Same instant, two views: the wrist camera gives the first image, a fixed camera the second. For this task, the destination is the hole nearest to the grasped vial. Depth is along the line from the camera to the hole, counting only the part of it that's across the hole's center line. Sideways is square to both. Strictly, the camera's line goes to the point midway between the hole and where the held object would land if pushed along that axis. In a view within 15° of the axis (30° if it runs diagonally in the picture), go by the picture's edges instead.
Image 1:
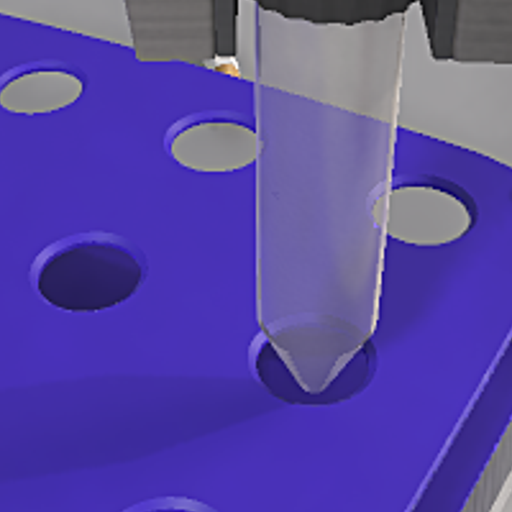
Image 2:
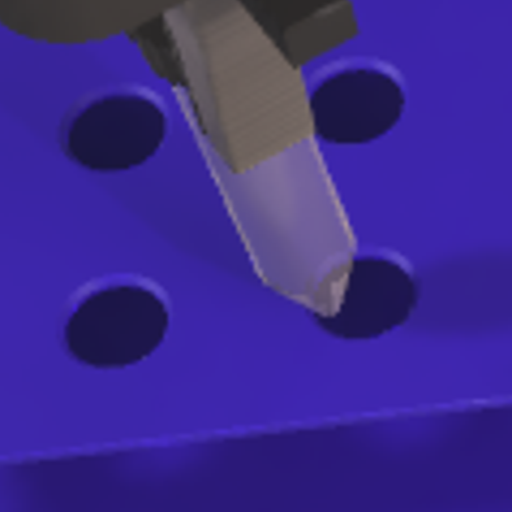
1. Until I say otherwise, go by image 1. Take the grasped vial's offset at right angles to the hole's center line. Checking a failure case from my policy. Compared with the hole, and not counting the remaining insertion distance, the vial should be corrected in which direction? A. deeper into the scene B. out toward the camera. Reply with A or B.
A
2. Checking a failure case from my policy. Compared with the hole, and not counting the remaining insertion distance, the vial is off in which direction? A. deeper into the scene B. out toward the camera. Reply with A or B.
B
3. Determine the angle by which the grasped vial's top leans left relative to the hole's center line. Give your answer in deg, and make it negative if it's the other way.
0
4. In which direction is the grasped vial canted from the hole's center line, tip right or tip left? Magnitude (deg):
0 degrees
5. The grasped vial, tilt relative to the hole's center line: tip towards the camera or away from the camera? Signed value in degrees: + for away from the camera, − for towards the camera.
3
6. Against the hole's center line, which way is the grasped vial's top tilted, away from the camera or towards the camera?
Towards
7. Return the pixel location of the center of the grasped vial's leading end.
(313, 381)
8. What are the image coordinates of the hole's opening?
(312, 357)
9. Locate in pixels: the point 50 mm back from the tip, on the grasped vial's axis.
(328, 50)
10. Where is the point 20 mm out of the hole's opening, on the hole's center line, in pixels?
(317, 240)
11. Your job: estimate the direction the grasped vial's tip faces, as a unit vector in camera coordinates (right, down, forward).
[0.02, 0.60, 0.80]
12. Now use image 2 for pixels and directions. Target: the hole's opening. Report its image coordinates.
(361, 292)
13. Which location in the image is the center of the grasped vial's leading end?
(327, 305)
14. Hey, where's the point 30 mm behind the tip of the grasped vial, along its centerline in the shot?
(271, 175)
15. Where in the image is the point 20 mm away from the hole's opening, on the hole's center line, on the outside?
(332, 203)
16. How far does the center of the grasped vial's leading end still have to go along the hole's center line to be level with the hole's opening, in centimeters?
0.12 cm
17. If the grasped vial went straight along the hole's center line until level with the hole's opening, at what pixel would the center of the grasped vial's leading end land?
(329, 310)
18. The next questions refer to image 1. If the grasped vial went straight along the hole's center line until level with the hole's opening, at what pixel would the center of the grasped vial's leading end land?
(313, 388)
